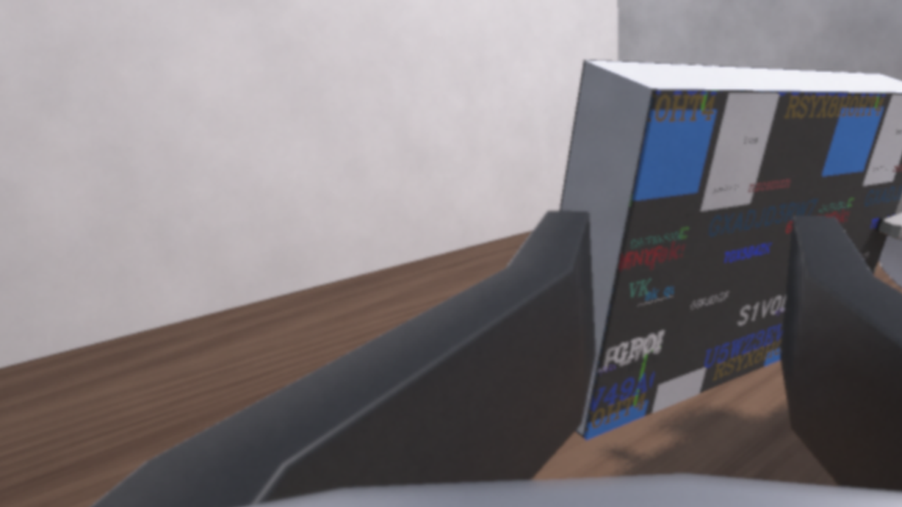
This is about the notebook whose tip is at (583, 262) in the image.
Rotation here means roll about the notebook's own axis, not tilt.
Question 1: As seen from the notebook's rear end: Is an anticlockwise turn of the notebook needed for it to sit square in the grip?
no
